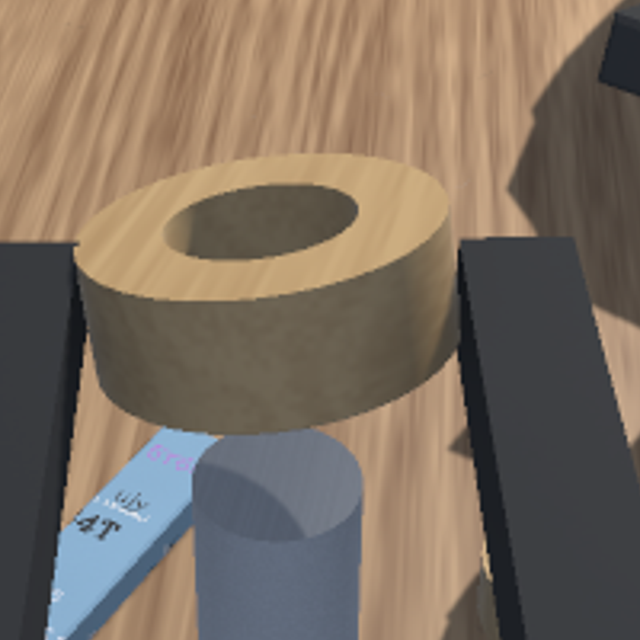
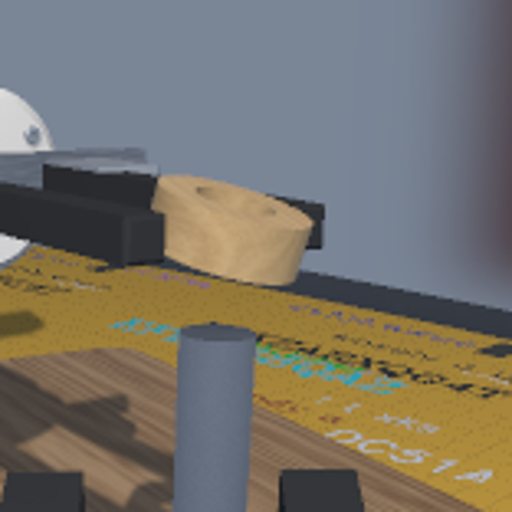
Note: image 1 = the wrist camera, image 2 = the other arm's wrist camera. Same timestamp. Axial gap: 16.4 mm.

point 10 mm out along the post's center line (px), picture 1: (276, 399)
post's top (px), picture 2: (217, 332)

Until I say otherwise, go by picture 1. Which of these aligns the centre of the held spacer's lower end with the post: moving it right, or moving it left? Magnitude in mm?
0 mm
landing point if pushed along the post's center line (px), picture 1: (278, 480)
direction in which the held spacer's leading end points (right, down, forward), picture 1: [0.13, 0.92, 0.37]
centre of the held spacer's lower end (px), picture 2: (219, 256)
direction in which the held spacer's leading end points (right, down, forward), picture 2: [-0.26, 0.87, 0.41]
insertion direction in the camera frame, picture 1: [0.01, 0.83, 0.56]
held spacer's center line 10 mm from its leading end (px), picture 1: (263, 243)
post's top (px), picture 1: (277, 480)

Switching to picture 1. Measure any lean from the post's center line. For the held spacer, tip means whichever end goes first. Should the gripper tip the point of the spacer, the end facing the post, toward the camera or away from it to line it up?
Away from it
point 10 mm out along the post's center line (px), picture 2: (219, 286)

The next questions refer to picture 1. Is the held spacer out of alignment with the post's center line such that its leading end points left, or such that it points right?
right

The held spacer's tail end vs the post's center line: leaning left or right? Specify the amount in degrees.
left, 7°
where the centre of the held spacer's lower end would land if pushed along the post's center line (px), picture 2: (216, 332)
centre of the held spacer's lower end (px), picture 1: (278, 345)

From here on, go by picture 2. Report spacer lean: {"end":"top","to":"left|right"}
{"end":"top","to":"right"}

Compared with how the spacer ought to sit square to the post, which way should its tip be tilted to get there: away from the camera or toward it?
Toward it

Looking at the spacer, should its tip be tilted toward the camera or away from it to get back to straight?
toward
